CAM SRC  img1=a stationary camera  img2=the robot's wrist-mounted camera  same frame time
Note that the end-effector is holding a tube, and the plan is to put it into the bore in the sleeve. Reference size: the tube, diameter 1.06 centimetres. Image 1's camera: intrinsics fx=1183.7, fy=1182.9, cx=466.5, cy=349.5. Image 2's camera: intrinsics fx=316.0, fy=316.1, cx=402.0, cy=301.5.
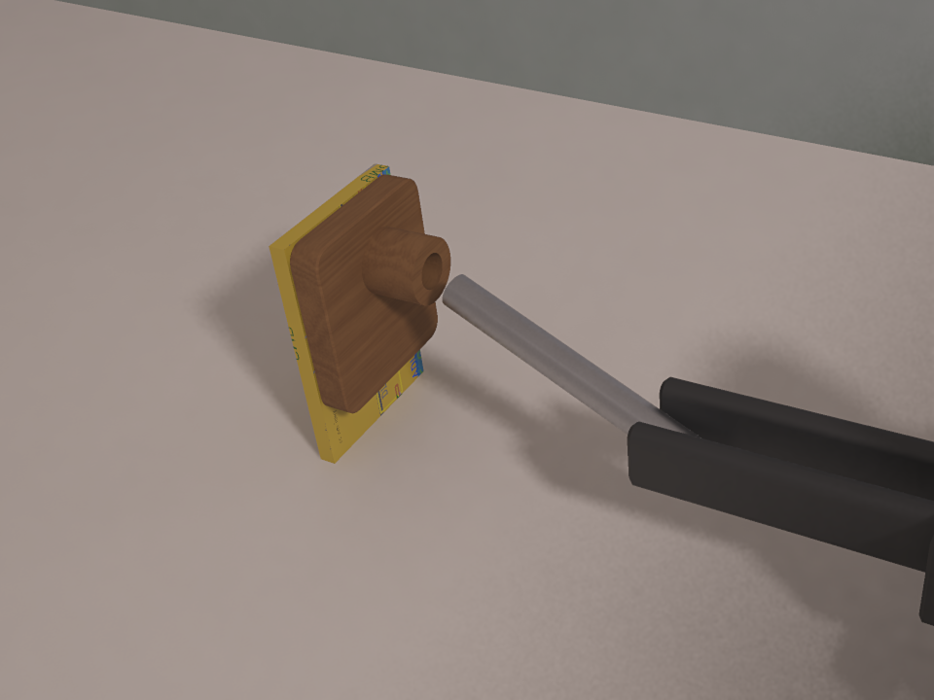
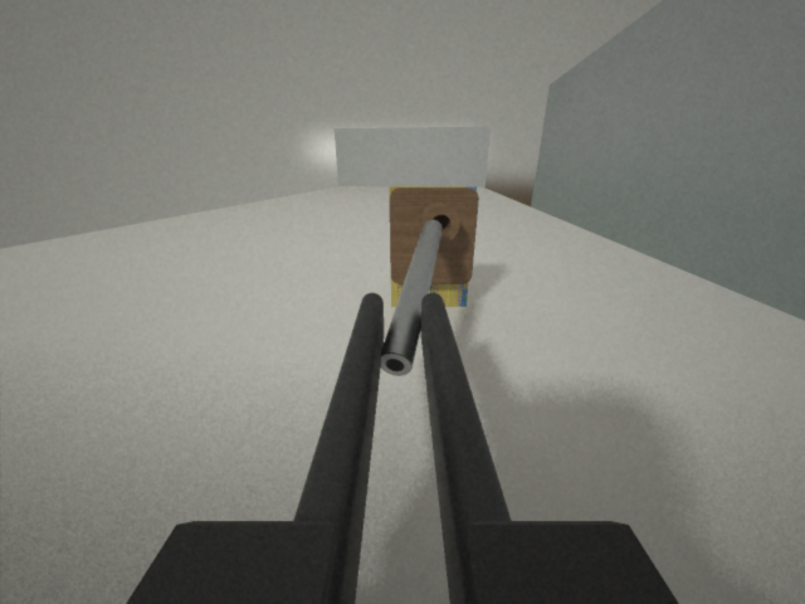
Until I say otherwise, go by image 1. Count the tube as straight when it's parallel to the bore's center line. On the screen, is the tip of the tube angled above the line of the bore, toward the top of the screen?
Yes
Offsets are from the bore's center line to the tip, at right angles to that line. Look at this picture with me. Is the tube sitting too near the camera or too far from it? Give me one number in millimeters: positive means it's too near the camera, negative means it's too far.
+4.2 mm
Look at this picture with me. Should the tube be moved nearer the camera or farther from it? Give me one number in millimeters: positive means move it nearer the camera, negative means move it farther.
-4.2 mm
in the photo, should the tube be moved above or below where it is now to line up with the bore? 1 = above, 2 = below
1
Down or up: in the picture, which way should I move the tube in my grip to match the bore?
up
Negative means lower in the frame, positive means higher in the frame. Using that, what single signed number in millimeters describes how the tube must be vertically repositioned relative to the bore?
+3.9 mm
